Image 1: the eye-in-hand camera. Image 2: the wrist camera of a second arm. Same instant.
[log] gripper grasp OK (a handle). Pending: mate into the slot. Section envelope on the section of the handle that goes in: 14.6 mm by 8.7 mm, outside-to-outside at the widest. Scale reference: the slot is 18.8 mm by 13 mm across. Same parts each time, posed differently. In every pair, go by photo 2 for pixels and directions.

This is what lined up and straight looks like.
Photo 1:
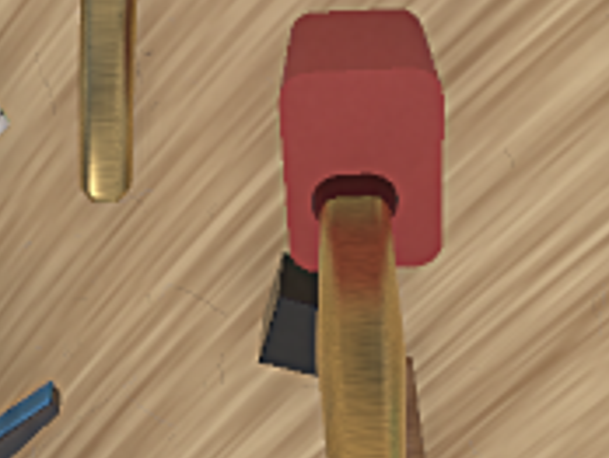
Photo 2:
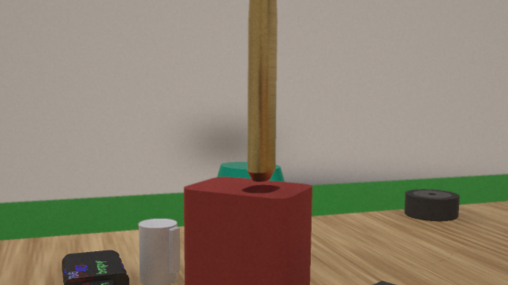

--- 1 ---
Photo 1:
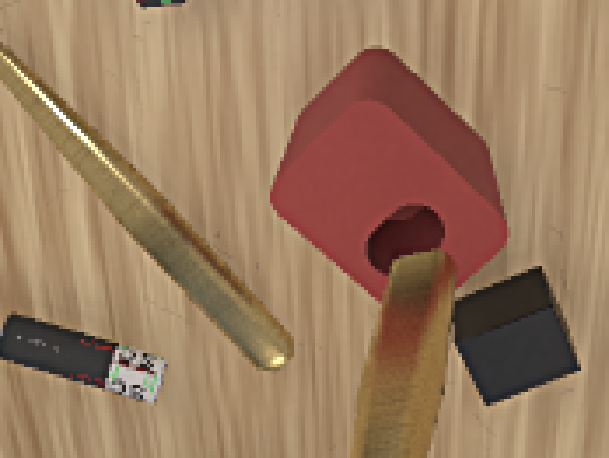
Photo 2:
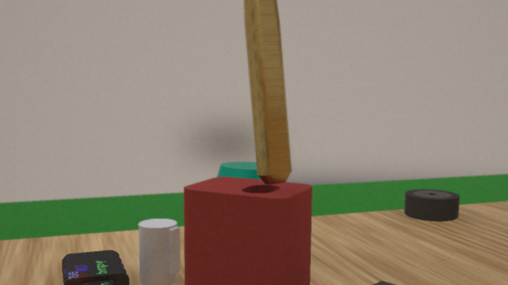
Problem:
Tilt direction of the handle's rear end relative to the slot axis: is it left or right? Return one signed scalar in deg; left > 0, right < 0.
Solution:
5
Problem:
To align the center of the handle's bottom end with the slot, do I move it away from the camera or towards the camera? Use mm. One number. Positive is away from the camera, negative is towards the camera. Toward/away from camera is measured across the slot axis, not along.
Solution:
2.9
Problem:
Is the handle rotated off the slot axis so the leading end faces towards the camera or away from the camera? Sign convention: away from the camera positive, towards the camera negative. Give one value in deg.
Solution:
-2
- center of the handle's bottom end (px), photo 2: [275, 182]
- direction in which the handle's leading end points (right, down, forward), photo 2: [0.08, 0.99, 0.10]

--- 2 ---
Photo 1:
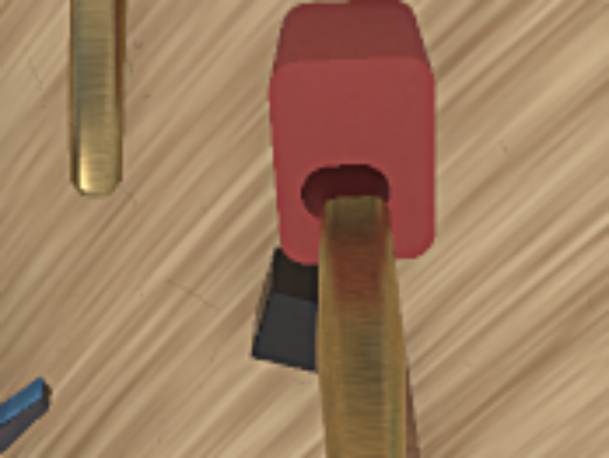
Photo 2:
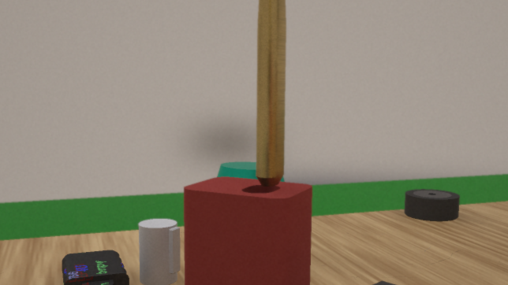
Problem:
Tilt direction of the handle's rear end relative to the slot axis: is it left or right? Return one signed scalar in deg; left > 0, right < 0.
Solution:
0
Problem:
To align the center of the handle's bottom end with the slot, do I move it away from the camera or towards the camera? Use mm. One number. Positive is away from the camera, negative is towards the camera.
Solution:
-0.4
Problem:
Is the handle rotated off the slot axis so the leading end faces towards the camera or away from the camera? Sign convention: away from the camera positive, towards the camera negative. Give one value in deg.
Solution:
0
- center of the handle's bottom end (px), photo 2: [270, 184]
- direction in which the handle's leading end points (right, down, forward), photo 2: [-0.01, 0.99, 0.15]

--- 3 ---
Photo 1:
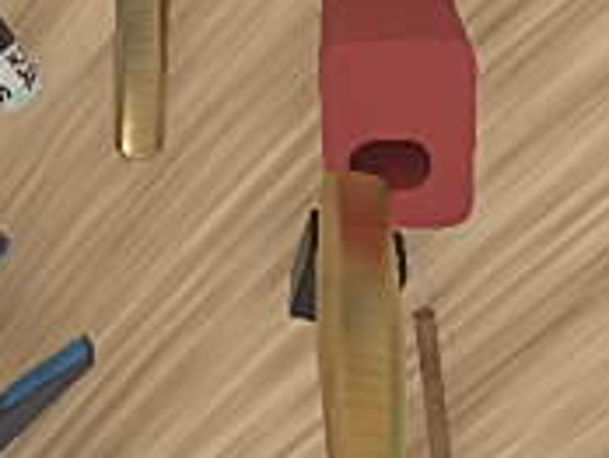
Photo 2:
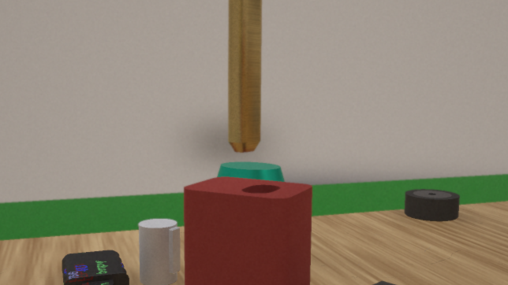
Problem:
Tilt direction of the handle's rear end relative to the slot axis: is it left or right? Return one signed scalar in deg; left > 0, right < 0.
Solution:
0
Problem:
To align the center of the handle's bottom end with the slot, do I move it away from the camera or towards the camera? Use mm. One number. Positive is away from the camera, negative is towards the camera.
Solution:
5.8
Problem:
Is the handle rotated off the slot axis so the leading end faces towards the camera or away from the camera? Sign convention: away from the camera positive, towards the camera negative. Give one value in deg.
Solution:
0
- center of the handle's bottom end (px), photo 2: [244, 151]
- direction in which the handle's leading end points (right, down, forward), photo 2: [-0.01, 0.99, 0.15]

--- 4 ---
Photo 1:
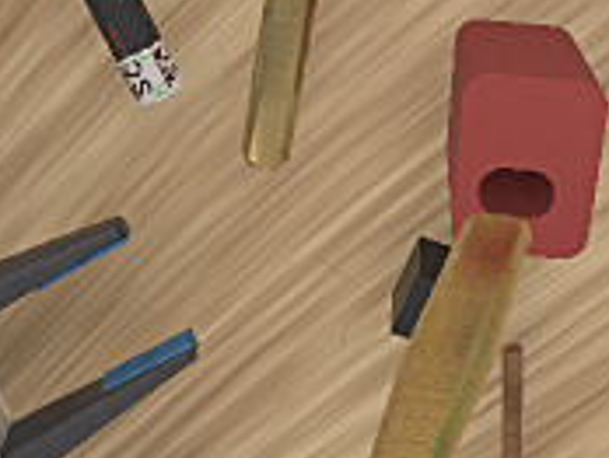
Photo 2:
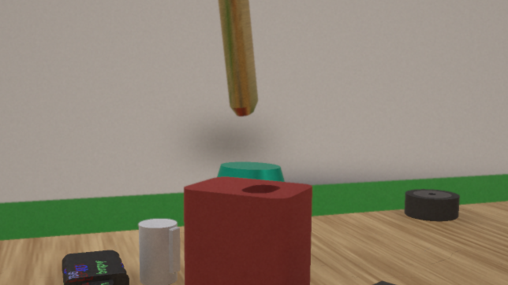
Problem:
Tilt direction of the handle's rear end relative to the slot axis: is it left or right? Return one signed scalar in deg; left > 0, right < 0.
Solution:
6
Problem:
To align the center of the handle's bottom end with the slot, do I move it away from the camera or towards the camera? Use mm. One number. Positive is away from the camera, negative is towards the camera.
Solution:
4.0
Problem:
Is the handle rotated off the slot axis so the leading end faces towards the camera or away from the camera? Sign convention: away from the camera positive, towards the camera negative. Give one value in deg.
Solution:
11
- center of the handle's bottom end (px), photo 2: [245, 113]
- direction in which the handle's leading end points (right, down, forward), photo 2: [0.09, 0.94, 0.33]

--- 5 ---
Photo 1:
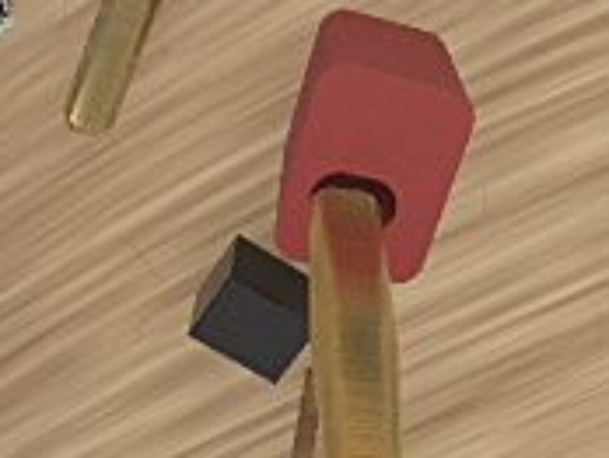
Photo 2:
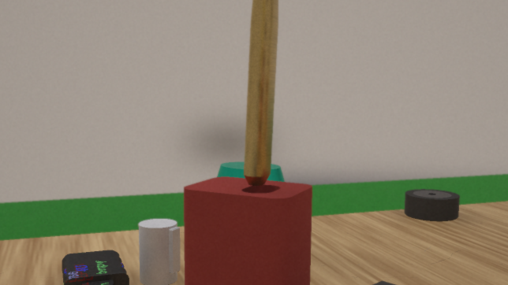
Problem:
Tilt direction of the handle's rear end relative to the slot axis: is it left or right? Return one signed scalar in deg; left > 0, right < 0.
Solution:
-2
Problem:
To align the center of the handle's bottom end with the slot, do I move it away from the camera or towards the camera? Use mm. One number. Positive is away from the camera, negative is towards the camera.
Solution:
1.8
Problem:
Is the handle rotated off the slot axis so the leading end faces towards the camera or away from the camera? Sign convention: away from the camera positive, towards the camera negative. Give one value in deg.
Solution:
-1
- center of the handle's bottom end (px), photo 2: [256, 184]
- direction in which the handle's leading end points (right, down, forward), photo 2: [-0.05, 0.99, 0.13]
